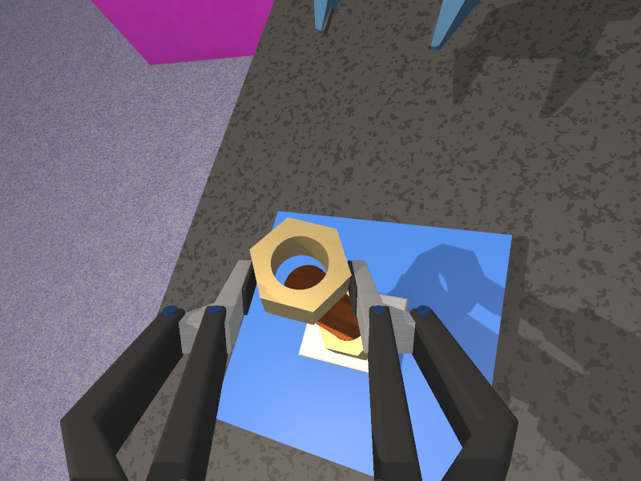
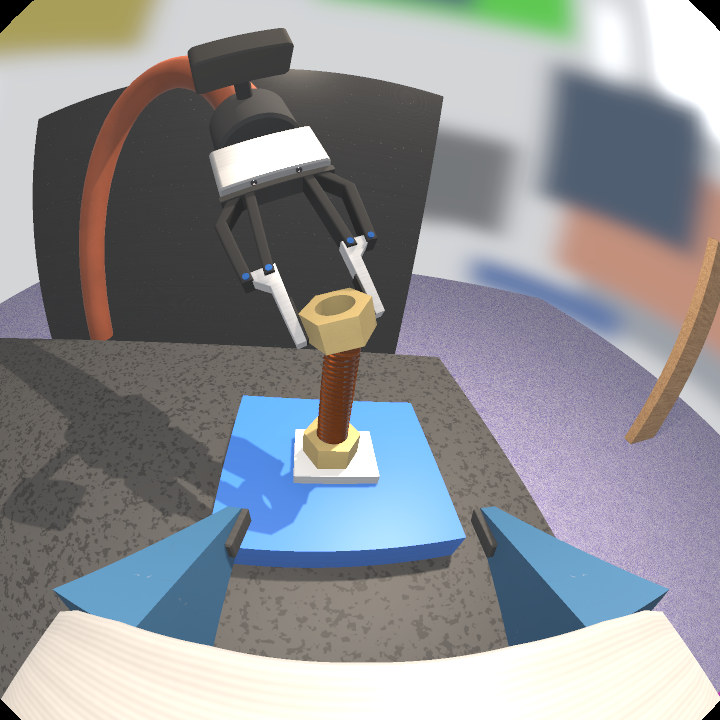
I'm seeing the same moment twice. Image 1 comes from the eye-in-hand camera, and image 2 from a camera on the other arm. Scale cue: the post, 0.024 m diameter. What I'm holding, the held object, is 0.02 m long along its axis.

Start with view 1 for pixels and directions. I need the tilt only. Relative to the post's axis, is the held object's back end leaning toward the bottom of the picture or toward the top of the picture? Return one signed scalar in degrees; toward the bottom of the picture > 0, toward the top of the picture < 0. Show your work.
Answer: Leading end at (301, 279)
20 mm back along its center line: (299, 262)
If it were straight, that would be at (283, 264)
The difference has a component of 1.3 px toward the top of the picture
At about 2.22 px/mm, that's 1.3 / 2.22 = 0.6 mm
Its back end leans asin(0.6 / 20) = 2° that way, so its leading end points toward the bottom of the picture
So: -2
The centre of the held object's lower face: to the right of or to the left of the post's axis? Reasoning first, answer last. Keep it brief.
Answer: Leading end at (301, 279), post at (304, 287)
Gap along the axis ≈ 9.2 mm
Pushed straight on, it lands at (308, 285)
Its miss has a component of 4.0 px to the right
Scale that way ≈ 1.95 px/mm
Offset = 4.0 / 1.95 = 2.1 mm
So: Right
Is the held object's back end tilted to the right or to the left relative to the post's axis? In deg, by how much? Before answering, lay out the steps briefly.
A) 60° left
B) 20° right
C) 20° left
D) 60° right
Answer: Leading end at (301, 279)
20 mm back along its center line: (299, 262)
If it were straight, that would be at (283, 264)
The difference has a component of 15.4 px to the right
At about 2.21 px/mm, that's 15.4 / 2.21 = 7.0 mm
Its back end leans asin(7.0 / 20) = 20° that way, so its leading end points to the left
So: B
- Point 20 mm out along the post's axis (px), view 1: (287, 273)
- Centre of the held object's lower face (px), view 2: (342, 333)
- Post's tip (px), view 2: (343, 346)
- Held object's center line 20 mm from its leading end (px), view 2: (335, 305)
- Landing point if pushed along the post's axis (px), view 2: (340, 346)
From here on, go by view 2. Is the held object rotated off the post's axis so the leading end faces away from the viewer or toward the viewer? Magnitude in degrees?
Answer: Away, 10°
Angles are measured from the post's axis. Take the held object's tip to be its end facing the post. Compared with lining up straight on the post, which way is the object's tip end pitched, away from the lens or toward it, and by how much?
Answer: Away from the lens, 10°
